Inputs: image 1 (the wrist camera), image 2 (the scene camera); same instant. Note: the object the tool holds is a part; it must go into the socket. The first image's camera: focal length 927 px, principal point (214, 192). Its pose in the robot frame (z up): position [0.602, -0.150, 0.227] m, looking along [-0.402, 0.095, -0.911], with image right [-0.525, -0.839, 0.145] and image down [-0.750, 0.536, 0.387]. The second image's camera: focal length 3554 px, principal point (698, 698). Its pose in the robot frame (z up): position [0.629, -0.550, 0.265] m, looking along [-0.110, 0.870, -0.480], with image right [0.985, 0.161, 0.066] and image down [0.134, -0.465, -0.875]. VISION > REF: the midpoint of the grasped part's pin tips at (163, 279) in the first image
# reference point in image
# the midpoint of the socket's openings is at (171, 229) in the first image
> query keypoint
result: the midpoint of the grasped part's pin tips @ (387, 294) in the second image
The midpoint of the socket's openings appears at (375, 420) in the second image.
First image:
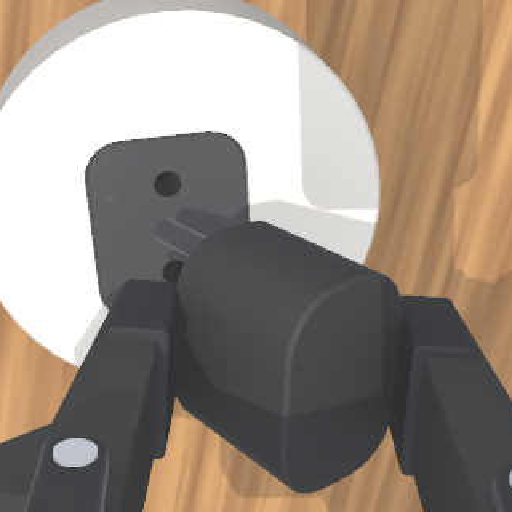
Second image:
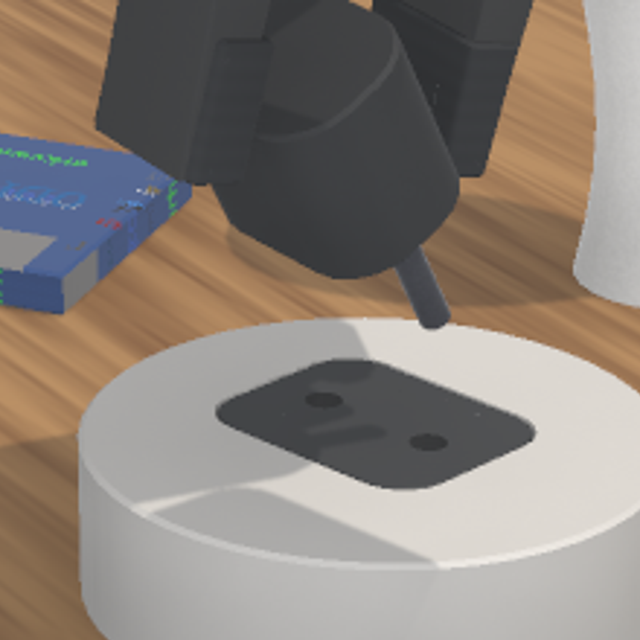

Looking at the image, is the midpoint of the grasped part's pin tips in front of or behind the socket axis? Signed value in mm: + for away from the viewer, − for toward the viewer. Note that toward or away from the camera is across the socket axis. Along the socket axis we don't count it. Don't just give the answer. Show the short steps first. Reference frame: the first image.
The first image: leading end at (163, 279), socket at (171, 229)
The second image: leading end at (387, 294), socket at (375, 420)
Let g be the gap along the axis, d the offset away from the first image's camera, and s the offset to the right in the first image
s ≈ -3.6 mm
In the first image it looks 8.2 mm out along the axis: 0.44 g + 0.9 d + 0.02 s = 8.2
In the second image it looks 16.9 mm out along the axis: 0.91 g + 0.24 d - 0.34 s = 16.9
Solving: g = 17.0 mm, d = 0.9 mm
Answer: 0.9
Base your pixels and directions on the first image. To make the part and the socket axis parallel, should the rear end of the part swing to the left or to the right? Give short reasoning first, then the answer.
Leading end at (163, 279)
30 mm back along its center line: (276, 345)
If it were straight, that would be at (182, 374)
The difference has a component of 99.1 px to the right
At about 6.61 px/mm, that's 99.1 / 6.61 = 15.0 mm
Its rear end leans asin(15.0 / 30) = 30° that way, so its leading end points to the left
Answer: Left
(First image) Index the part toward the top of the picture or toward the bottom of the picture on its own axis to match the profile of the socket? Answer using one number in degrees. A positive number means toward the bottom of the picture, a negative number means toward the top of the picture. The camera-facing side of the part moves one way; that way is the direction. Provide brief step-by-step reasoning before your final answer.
Across its leading end, its midline runs from (162, 337) to (163, 218)
Matched to the socket, that would run from (168, 334) to (157, 220)
So it's rolled about 6° toward the top of the picture
Answer: 6
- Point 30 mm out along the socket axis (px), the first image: (190, 306)
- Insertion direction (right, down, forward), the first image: [-0.14, -0.39, 0.91]
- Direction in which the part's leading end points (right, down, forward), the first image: [-0.62, -0.27, 0.73]
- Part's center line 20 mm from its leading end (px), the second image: (339, 190)
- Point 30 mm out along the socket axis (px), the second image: (380, 211)
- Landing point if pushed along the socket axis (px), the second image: (384, 410)
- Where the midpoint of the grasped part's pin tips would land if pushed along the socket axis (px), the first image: (154, 237)
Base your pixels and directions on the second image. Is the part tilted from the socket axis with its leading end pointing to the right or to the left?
Right
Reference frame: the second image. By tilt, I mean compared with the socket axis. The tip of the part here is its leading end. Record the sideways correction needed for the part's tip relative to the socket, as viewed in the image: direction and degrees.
Left, 19°
